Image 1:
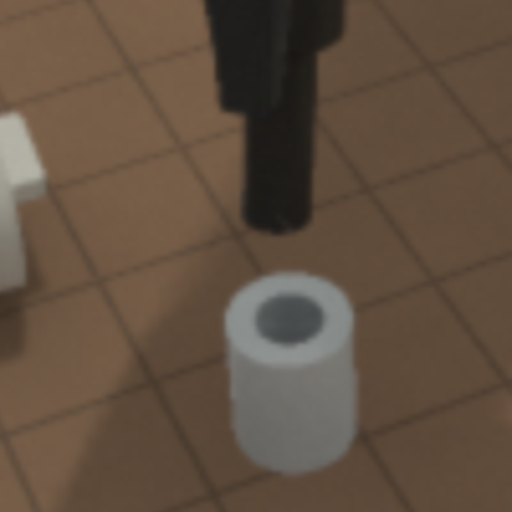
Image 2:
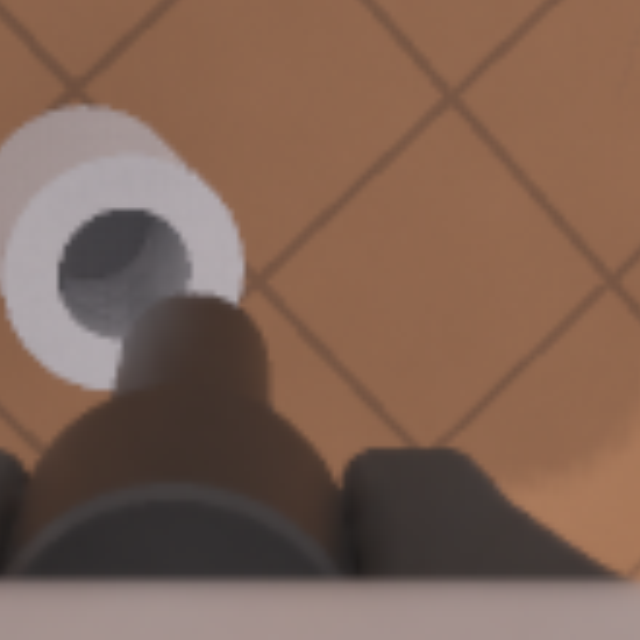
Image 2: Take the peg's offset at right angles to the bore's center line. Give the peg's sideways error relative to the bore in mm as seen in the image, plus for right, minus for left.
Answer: +1.0 mm

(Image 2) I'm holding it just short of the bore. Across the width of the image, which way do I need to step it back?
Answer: To the left.

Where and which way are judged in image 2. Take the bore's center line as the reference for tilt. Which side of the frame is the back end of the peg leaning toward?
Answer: Left

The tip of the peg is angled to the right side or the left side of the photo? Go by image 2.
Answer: It is angled to the right side.

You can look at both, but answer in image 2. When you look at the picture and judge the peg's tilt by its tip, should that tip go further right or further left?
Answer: The tip should go further left.
